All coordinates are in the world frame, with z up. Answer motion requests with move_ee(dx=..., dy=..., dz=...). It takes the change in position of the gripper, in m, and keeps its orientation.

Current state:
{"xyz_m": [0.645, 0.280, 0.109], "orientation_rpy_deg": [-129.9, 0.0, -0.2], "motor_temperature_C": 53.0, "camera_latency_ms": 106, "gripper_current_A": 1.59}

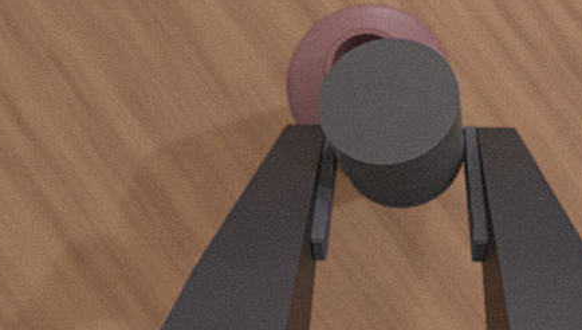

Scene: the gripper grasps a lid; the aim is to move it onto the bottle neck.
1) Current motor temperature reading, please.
53.0 C
